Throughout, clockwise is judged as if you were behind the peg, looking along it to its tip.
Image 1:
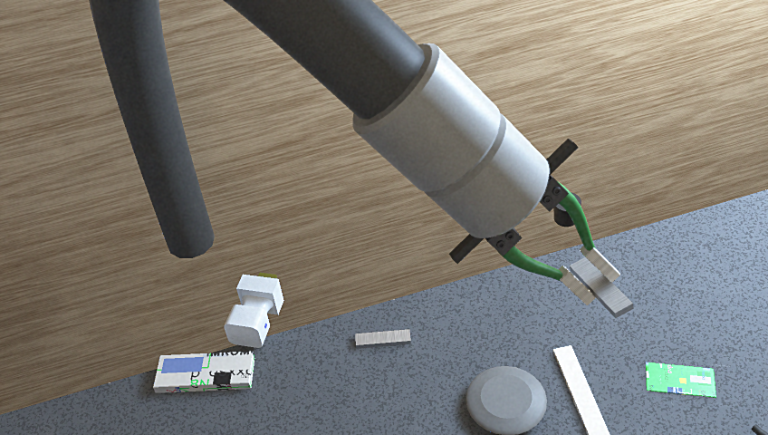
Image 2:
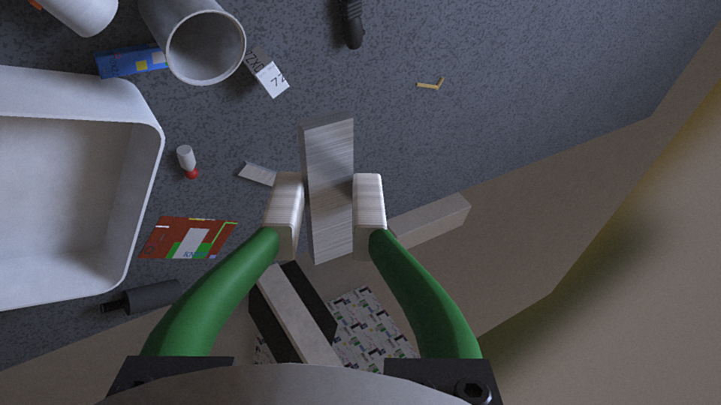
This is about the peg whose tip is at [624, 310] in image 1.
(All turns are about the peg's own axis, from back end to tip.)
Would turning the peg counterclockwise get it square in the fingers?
No
